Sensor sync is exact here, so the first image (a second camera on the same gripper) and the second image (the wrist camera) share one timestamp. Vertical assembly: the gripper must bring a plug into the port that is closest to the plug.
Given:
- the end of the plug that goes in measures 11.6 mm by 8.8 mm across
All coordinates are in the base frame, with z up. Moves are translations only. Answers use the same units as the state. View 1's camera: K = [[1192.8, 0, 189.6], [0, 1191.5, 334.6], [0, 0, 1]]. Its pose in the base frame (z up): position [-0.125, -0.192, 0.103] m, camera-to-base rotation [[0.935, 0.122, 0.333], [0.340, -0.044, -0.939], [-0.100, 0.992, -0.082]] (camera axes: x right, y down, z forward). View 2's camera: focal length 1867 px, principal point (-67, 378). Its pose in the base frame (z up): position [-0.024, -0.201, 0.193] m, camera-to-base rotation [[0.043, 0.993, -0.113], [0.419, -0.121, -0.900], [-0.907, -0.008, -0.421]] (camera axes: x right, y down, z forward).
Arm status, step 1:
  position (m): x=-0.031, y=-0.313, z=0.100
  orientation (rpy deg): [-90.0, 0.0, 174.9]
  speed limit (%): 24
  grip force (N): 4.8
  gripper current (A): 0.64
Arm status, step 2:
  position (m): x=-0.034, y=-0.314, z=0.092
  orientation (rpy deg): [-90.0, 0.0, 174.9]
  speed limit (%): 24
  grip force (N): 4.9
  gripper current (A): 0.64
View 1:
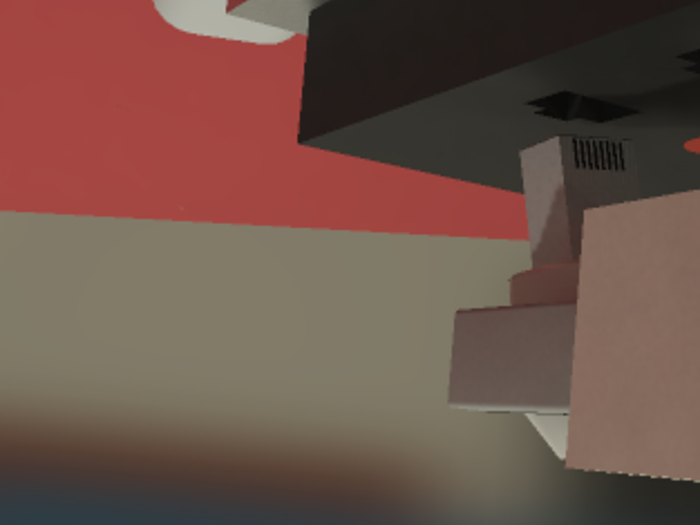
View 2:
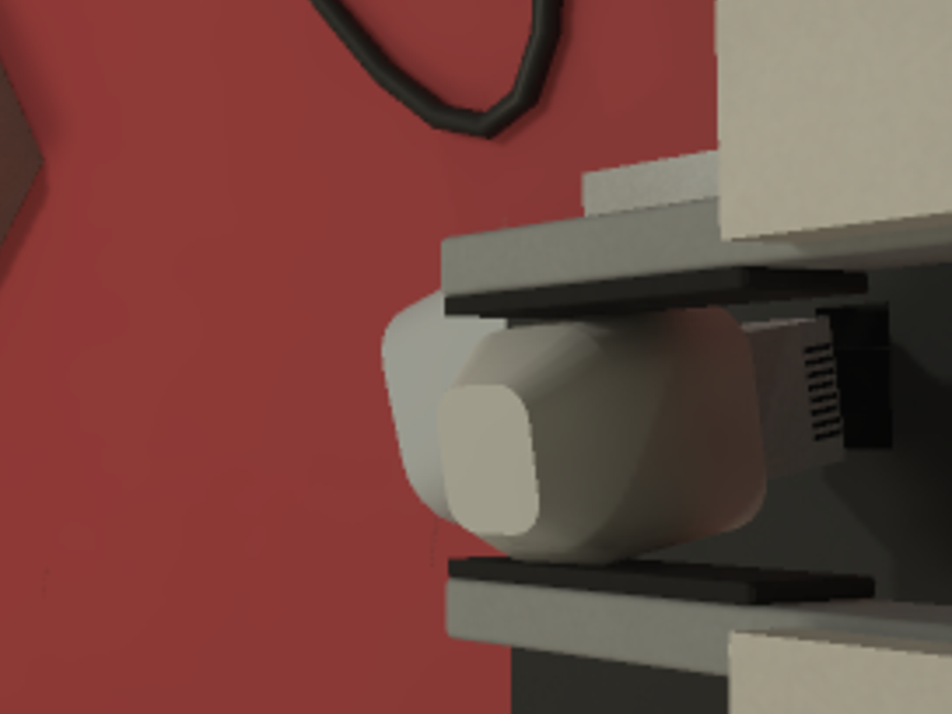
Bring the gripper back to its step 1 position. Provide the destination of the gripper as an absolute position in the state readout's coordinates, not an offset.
x=-0.031, y=-0.313, z=0.100
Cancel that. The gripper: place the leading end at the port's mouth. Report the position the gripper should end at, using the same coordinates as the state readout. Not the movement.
x=-0.035, y=-0.312, z=0.088
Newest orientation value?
[-90.0, 0.0, 174.9]
